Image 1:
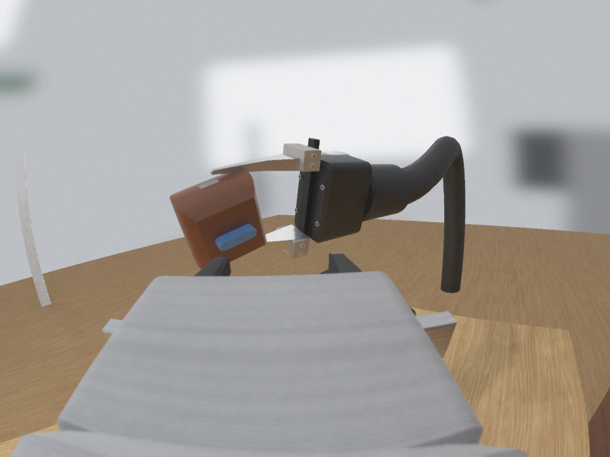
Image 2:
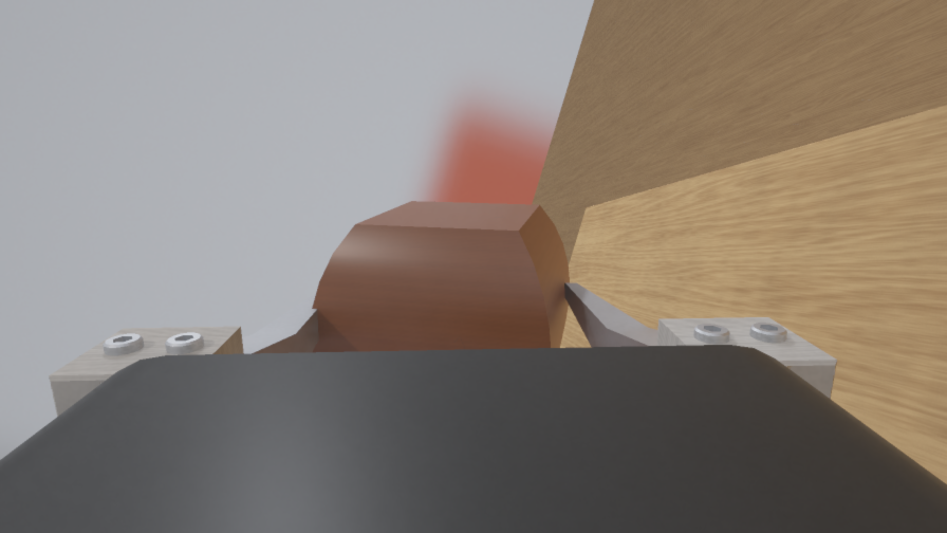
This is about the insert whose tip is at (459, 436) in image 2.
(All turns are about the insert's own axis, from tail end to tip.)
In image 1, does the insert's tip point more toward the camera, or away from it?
toward
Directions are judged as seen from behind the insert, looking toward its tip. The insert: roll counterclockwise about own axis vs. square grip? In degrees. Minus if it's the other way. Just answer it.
-15
